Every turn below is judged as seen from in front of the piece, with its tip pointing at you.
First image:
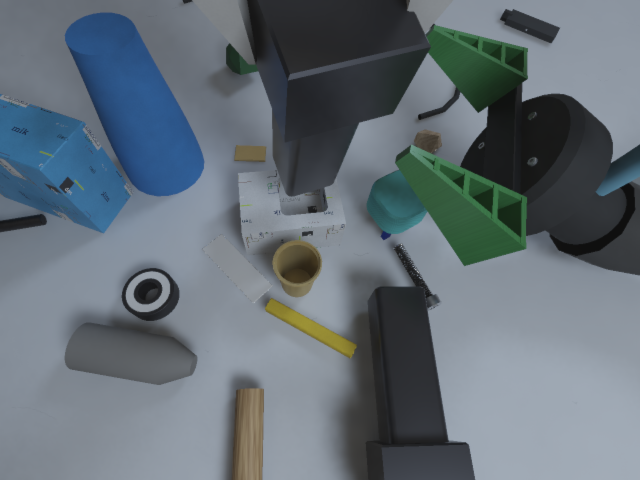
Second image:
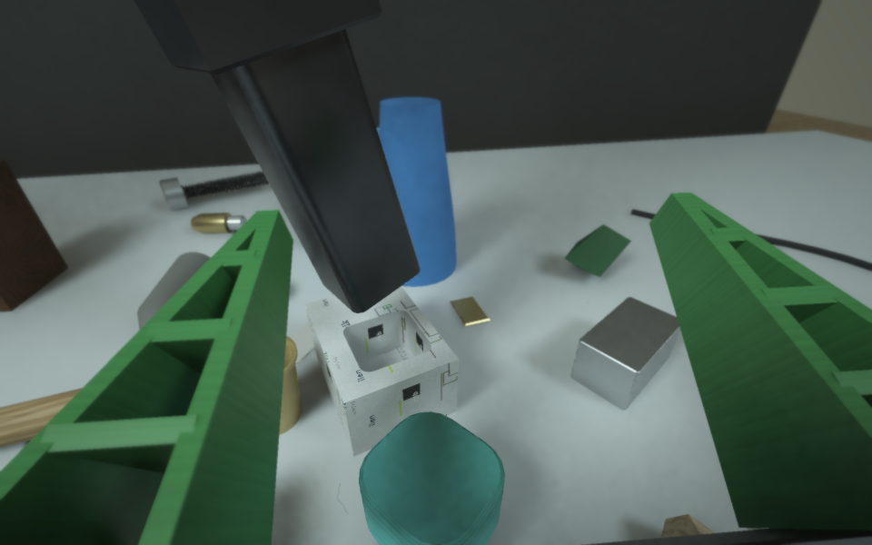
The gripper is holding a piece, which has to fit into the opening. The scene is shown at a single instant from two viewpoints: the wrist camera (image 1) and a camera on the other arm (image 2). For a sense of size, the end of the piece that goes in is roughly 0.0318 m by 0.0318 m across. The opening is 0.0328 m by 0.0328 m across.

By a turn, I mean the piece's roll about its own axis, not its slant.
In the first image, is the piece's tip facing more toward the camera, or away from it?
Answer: Away
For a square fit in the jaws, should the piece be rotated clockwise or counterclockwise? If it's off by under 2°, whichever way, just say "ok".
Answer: Counterclockwise
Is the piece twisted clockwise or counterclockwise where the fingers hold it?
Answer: Clockwise
